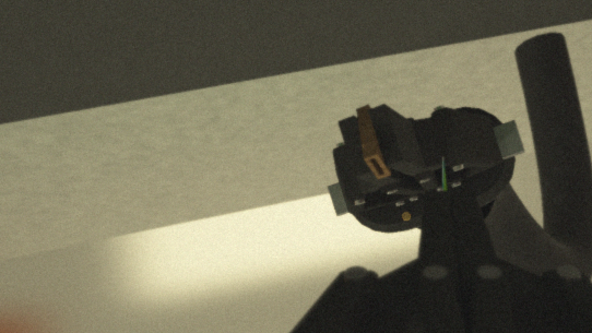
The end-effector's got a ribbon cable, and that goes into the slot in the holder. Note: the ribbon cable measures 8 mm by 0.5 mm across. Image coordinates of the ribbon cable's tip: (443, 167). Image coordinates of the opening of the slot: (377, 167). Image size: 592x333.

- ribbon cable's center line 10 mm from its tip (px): (444, 179)
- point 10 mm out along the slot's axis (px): (381, 190)
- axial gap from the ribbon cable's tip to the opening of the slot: 3.3 mm
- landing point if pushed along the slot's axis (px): (441, 160)
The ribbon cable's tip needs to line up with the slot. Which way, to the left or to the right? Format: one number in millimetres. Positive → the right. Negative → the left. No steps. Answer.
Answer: -21.6
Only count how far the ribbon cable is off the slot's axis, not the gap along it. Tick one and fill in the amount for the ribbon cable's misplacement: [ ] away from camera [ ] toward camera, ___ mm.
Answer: Away from camera, 3.4 mm
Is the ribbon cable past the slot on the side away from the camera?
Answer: Yes
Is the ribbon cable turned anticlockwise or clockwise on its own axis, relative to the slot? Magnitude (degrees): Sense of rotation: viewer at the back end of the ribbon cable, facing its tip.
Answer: clockwise, 21°
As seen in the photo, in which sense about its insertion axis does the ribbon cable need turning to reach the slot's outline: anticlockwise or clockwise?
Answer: anticlockwise
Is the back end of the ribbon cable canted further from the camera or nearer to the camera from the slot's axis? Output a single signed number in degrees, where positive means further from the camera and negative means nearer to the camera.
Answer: -30
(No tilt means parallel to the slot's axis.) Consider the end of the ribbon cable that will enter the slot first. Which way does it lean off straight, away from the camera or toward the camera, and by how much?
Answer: Away from the camera, 30°
